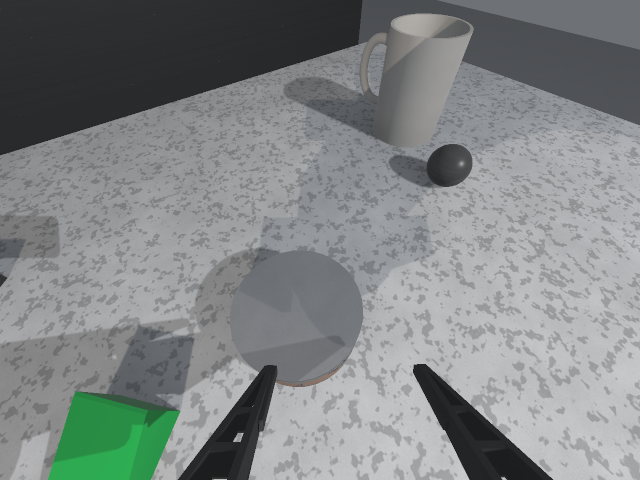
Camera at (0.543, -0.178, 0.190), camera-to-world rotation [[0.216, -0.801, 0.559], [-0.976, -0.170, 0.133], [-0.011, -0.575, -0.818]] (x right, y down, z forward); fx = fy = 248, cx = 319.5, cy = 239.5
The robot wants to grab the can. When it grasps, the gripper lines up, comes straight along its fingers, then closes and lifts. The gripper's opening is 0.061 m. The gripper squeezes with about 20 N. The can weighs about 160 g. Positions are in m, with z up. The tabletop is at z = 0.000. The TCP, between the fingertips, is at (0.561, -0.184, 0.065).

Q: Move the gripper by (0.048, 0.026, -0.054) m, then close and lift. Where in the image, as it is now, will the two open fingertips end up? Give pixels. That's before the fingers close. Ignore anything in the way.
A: (275, 302) and (357, 301)

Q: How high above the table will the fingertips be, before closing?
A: 0.011 m

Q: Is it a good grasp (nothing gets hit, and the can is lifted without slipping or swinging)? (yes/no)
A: no
